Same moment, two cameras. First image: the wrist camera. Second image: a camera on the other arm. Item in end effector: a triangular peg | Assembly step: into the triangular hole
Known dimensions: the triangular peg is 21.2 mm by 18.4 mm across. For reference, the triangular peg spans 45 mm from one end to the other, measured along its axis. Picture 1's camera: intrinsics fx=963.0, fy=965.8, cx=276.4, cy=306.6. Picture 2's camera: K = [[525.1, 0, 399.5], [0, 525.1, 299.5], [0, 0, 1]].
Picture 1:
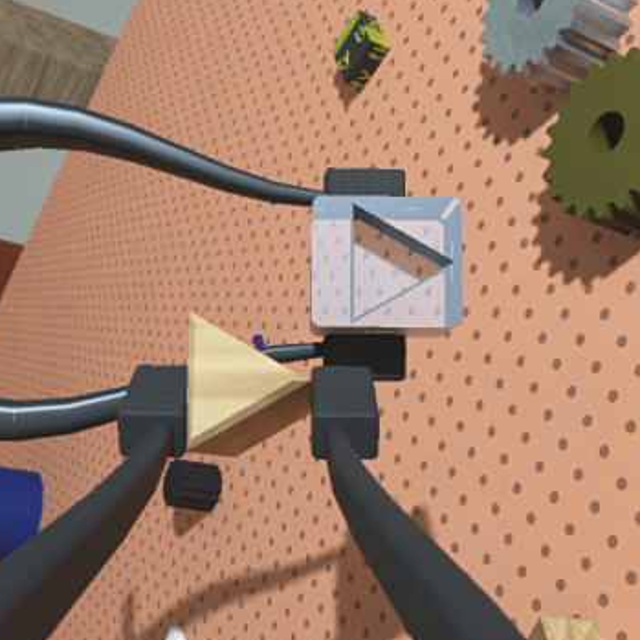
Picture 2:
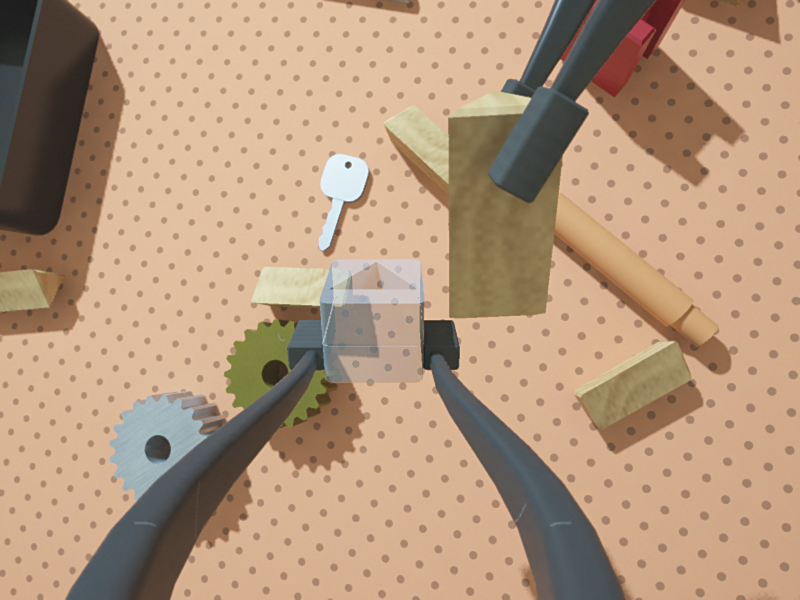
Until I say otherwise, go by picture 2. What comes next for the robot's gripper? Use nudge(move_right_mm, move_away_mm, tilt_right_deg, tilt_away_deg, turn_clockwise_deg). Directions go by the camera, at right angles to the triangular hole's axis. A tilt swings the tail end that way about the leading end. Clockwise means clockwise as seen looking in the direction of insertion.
nudge(-29.9, 21.7, 3, 7, 0)
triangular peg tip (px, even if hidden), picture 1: (268, 402)
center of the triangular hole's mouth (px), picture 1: (386, 261)
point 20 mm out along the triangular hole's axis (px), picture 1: (397, 242)
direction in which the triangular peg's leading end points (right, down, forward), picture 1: [0.13, 0.17, 0.98]
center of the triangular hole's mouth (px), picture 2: (374, 279)
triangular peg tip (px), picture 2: (492, 304)
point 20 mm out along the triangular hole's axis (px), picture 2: (372, 208)
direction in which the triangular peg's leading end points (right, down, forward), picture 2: [0.05, 0.85, 0.52]
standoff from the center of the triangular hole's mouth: 3.6 mm
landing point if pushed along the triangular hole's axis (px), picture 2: (491, 318)
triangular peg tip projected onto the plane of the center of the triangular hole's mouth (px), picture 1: (268, 402)
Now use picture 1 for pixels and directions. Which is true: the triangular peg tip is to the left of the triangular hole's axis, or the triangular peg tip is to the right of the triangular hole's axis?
left
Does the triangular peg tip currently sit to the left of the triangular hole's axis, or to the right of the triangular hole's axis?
left
